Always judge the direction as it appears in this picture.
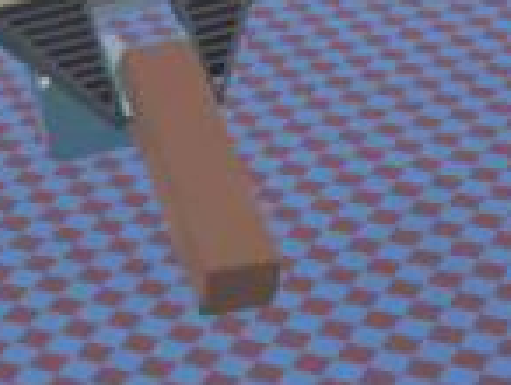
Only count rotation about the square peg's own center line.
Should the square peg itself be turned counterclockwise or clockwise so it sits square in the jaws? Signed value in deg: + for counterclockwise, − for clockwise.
7
